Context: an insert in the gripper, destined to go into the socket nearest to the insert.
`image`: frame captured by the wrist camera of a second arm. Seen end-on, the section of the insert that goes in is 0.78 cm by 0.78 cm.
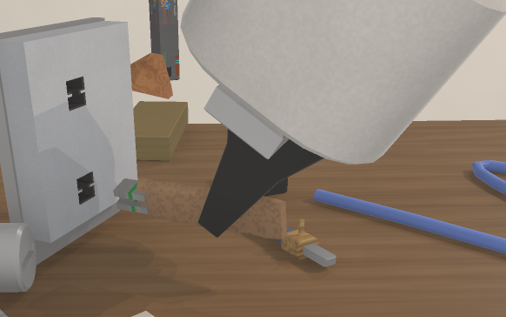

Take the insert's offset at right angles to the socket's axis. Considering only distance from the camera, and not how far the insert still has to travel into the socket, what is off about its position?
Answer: It is too close to the camera

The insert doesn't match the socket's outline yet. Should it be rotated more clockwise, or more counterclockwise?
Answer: It should be rotated more clockwise.

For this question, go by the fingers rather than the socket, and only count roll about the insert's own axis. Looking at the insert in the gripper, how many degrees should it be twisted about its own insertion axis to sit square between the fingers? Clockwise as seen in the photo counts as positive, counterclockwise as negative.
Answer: 9°

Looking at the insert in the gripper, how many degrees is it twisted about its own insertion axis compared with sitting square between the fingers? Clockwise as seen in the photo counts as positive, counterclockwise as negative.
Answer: -9°

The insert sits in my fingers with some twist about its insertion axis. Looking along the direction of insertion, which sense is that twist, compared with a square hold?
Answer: Counterclockwise
